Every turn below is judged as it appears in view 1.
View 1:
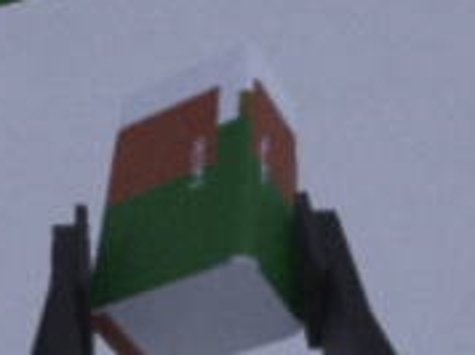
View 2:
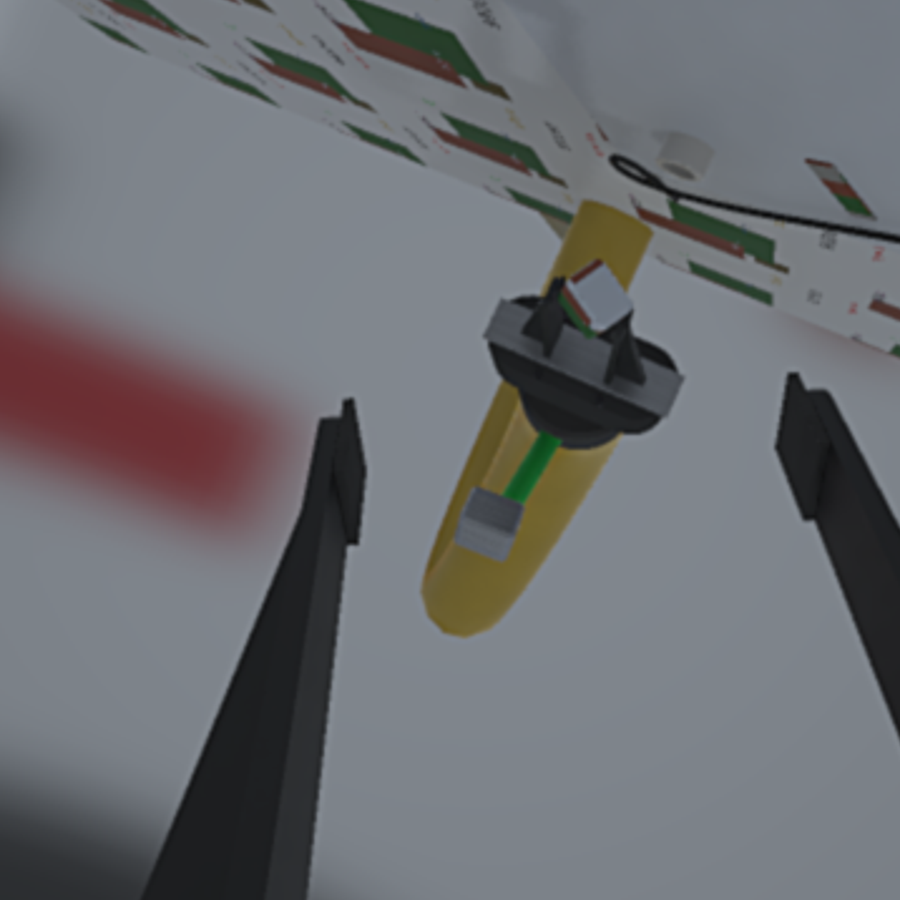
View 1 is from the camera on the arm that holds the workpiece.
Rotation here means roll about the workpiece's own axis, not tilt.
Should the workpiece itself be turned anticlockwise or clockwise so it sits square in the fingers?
Clockwise
